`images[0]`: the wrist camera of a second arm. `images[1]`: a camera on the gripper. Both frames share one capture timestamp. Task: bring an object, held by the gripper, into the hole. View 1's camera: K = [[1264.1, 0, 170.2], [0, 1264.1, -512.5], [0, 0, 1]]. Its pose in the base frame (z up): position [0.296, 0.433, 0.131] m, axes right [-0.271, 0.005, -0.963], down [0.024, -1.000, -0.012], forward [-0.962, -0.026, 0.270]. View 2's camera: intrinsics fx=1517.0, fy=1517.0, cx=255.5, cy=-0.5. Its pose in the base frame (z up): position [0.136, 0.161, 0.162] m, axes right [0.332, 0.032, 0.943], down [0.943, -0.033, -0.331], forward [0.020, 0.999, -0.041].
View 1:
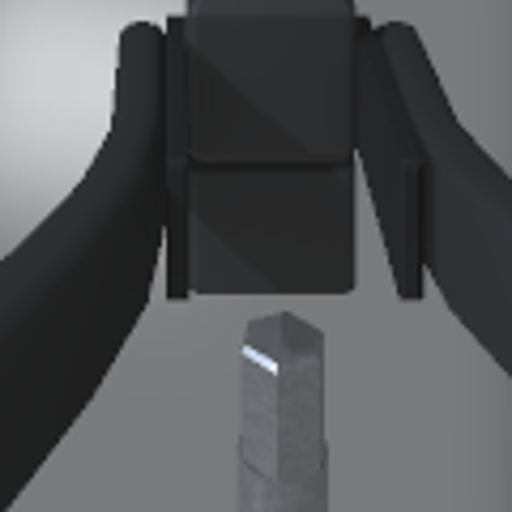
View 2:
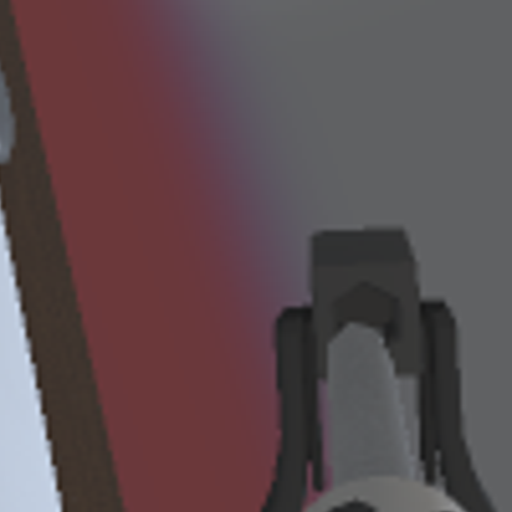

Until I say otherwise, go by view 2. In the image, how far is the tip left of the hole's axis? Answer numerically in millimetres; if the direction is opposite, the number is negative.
1
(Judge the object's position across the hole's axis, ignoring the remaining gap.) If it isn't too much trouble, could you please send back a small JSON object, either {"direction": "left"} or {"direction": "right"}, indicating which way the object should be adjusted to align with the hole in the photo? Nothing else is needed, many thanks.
{"direction": "right"}
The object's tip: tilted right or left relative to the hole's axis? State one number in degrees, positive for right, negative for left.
0
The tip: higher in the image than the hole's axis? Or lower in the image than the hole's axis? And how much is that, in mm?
lower, 2 mm
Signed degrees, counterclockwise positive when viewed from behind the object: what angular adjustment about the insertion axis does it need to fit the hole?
-12
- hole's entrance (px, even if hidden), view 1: (265, 238)
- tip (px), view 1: (283, 337)
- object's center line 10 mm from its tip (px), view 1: (282, 446)
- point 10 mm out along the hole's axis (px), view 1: (264, 346)
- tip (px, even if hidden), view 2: (358, 351)
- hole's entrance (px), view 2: (366, 320)
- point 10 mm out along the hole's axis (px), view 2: (369, 339)
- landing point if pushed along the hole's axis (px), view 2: (356, 336)
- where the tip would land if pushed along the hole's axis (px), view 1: (283, 252)
